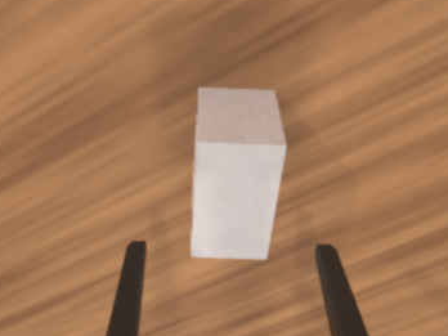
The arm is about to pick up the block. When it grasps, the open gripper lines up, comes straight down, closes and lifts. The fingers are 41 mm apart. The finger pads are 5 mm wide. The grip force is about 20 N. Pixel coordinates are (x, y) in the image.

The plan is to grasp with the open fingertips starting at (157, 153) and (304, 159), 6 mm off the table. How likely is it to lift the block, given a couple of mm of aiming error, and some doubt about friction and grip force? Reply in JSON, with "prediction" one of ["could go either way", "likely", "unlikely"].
{"prediction": "likely"}
